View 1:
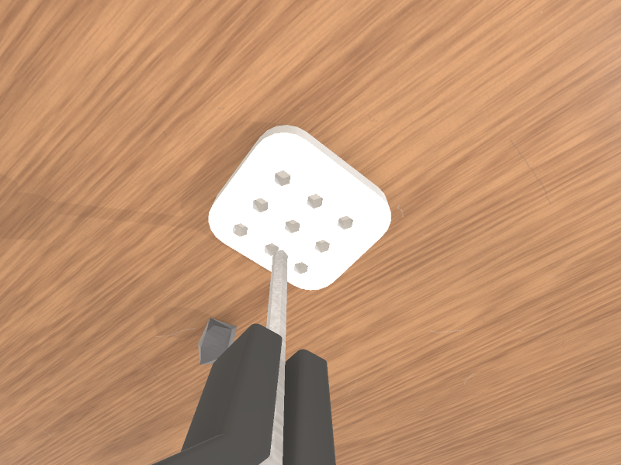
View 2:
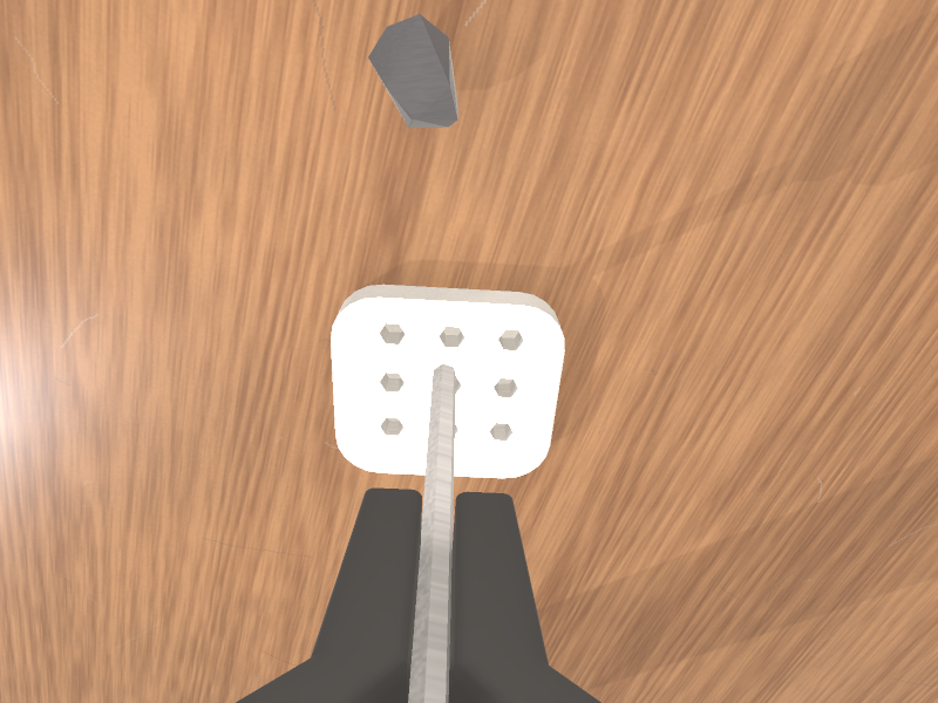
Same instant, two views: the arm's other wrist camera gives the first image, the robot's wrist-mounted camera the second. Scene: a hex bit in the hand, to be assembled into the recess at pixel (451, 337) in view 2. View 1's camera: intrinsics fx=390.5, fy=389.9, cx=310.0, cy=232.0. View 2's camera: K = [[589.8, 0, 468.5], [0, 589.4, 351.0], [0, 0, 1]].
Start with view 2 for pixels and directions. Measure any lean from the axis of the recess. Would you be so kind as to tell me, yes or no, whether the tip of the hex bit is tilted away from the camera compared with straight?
No
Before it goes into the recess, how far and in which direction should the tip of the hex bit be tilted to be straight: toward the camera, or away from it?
5° away from the camera
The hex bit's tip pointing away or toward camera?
toward
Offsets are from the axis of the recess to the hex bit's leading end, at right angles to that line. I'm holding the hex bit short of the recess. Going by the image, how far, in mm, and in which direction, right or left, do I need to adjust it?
1.3 mm, right
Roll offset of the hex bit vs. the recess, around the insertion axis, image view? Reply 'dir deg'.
cw 18
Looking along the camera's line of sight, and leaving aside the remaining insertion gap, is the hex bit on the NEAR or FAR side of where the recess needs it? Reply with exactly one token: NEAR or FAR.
FAR
